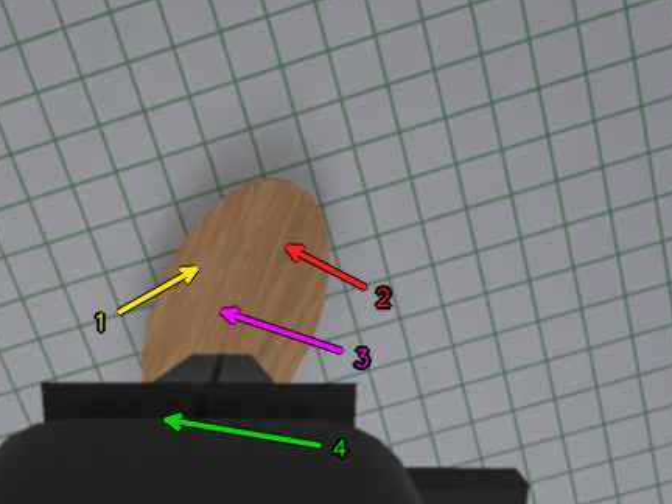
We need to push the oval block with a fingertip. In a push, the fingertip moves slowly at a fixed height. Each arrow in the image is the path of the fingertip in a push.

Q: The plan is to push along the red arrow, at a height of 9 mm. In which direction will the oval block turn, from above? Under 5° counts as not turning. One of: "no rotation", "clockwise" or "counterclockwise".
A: counterclockwise
